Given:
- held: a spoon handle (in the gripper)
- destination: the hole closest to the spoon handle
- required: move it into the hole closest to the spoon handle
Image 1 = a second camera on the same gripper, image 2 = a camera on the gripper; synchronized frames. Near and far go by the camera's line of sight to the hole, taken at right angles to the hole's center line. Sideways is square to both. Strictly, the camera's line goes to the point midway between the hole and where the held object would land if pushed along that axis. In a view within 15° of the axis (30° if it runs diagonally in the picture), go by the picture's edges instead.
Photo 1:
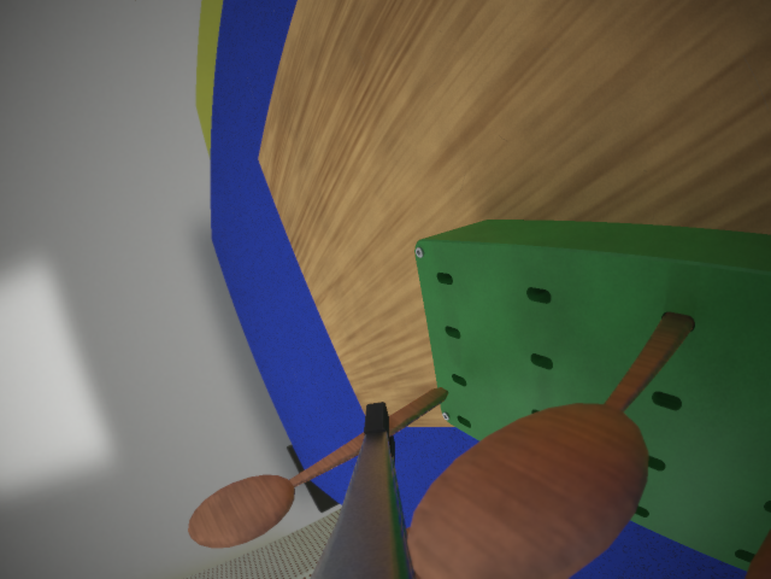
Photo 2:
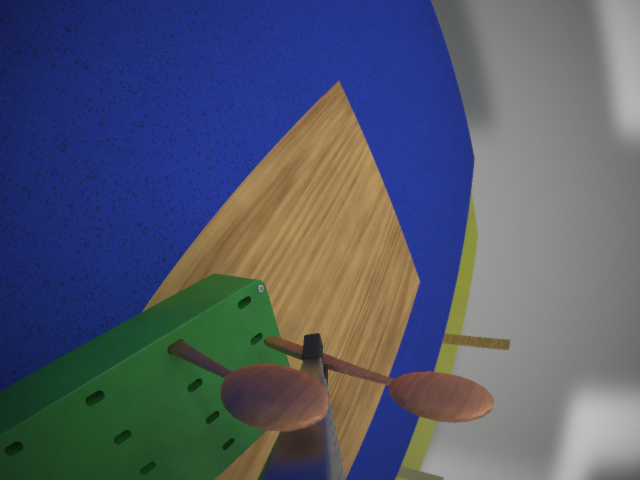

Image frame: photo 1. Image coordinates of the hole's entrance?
(459, 380)
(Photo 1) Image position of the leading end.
(444, 390)
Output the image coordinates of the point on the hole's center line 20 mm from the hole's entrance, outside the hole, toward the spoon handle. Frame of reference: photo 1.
(424, 400)
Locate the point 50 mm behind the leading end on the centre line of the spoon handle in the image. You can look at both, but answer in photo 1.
(350, 450)
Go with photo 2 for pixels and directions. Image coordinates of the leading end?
(267, 339)
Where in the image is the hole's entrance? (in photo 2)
(256, 338)
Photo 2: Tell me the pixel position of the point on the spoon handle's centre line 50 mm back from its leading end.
(341, 366)
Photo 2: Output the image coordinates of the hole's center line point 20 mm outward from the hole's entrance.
(282, 347)
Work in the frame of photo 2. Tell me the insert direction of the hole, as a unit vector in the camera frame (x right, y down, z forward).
[-0.81, -0.01, 0.59]
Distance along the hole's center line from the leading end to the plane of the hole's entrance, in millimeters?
8 mm
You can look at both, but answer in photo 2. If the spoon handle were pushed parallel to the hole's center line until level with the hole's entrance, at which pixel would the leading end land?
(256, 336)
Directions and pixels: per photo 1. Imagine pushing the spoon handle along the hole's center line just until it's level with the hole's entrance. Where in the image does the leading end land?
(458, 382)
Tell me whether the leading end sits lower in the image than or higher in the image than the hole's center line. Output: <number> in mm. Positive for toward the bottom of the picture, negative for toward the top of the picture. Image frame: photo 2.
-1
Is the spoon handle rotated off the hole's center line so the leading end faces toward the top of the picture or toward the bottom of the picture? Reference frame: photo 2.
Up
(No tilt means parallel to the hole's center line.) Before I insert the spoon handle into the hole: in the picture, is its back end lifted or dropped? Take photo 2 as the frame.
Dropped
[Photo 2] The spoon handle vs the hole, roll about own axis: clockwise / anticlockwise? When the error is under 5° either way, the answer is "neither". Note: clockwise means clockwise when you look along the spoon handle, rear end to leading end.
Clockwise
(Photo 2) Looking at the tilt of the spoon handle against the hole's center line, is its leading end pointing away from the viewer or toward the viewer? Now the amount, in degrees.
Away, 3°
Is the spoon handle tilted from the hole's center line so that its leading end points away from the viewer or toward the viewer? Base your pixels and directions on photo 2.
Away
